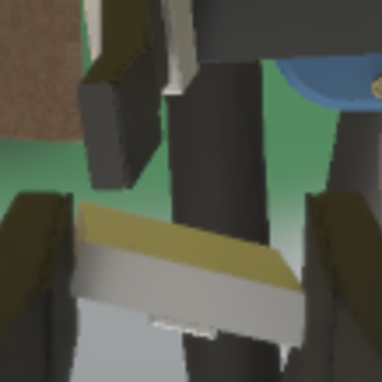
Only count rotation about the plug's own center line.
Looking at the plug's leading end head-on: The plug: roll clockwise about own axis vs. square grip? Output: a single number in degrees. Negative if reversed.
-17

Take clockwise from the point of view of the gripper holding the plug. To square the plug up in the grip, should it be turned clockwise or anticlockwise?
Anticlockwise
